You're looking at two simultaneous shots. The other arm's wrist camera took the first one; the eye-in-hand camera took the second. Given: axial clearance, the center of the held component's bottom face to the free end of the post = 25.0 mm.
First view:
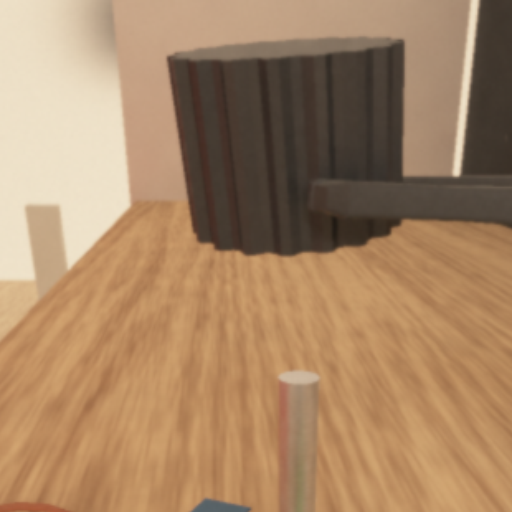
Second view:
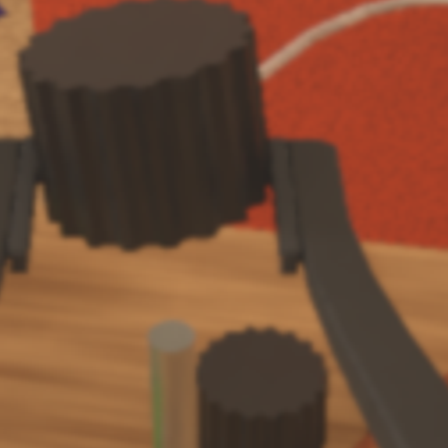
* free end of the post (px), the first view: (299, 377)
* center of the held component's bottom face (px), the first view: (297, 223)
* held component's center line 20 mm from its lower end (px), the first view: (287, 73)
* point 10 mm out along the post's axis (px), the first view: (300, 319)
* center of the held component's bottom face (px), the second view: (159, 192)
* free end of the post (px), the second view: (171, 335)
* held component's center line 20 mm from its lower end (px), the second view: (138, 60)
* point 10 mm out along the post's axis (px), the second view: (169, 282)
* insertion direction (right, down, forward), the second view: [0.03, 0.86, 0.51]
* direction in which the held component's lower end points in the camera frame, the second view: [0.14, 0.91, 0.40]
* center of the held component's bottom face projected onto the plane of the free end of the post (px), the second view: (164, 331)
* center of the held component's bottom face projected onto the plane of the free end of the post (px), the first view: (295, 379)
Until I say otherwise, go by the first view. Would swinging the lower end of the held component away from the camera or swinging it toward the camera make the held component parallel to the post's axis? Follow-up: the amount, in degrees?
toward, 8.2°
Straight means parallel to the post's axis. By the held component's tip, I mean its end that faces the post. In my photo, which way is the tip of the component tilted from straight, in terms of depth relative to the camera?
Away from the camera
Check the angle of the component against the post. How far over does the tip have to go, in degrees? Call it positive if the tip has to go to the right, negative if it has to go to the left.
-4.6°
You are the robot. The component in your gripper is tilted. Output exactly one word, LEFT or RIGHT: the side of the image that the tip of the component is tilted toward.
RIGHT
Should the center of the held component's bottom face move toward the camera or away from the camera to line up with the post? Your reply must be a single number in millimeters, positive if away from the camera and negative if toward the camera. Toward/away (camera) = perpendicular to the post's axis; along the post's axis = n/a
1.2
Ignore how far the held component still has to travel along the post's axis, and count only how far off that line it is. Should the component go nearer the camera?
No
